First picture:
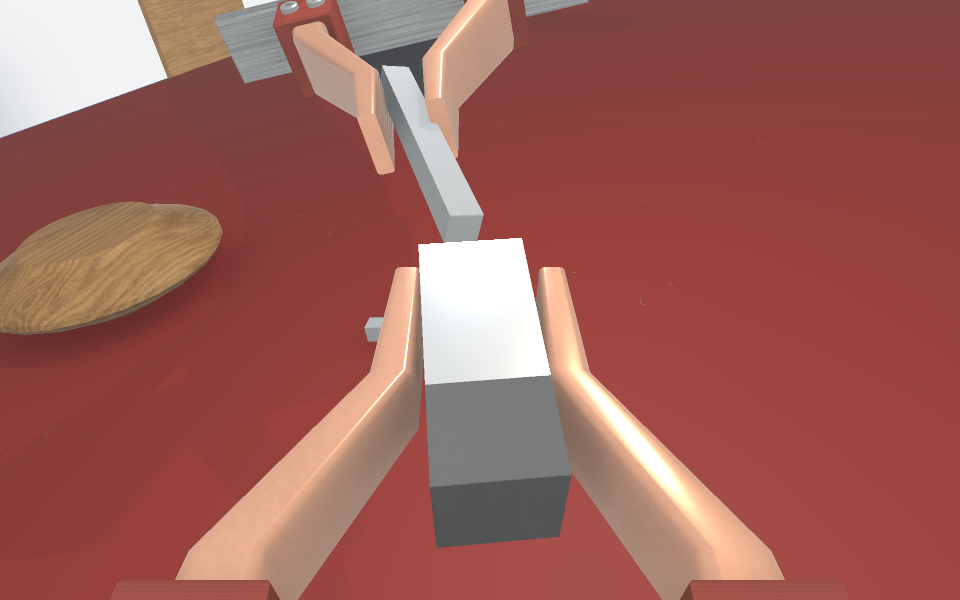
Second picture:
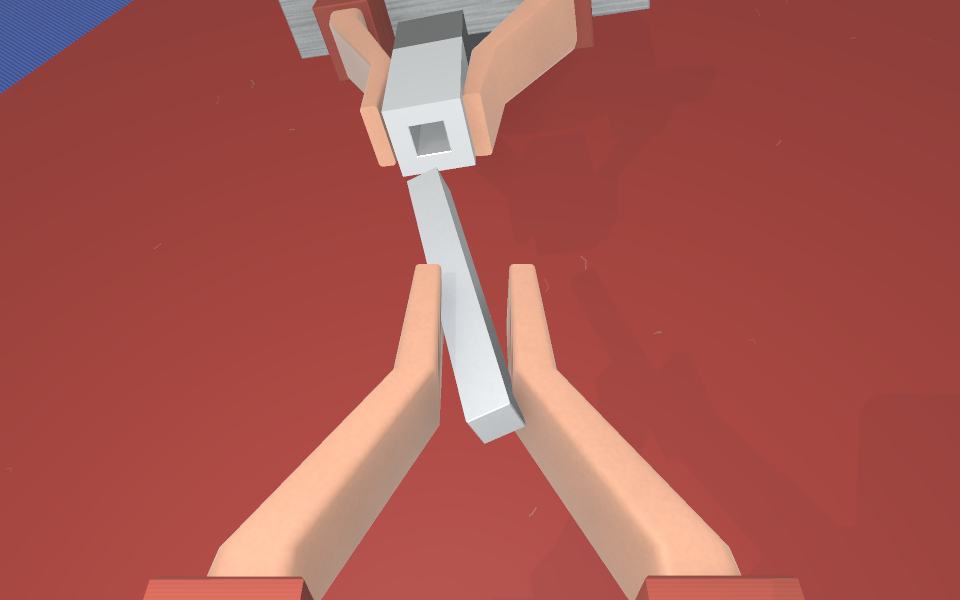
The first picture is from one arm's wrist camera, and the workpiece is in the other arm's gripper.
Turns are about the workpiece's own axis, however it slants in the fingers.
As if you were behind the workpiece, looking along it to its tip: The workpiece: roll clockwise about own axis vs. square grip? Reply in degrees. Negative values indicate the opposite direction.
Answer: -23
